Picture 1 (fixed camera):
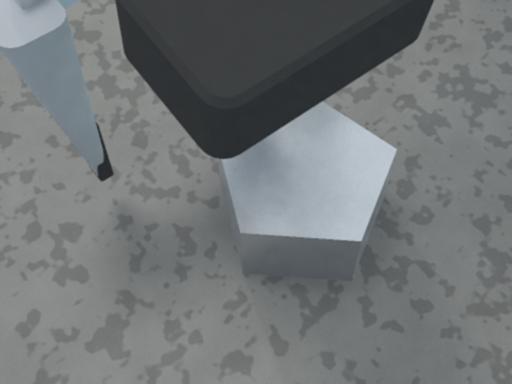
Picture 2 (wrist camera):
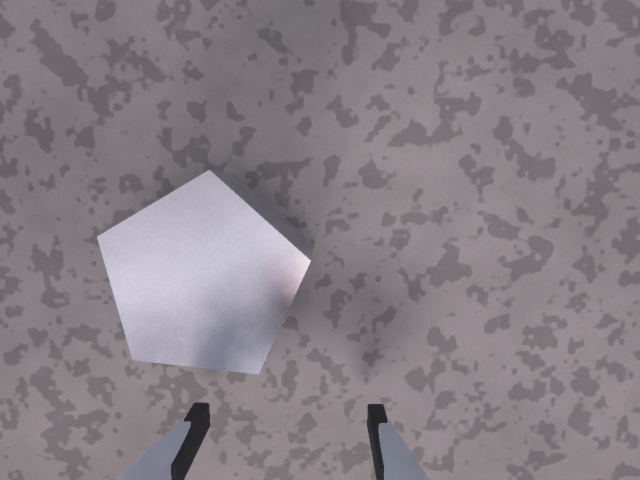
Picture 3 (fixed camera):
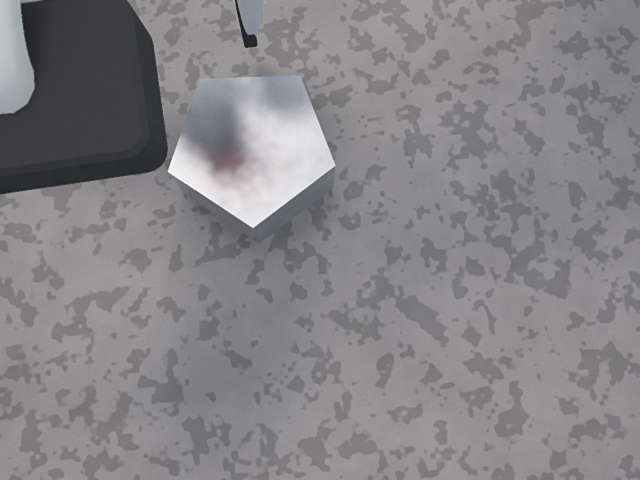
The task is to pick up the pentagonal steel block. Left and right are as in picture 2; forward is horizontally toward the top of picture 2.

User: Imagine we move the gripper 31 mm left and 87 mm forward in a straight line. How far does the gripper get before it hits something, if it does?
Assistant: About 24 mm
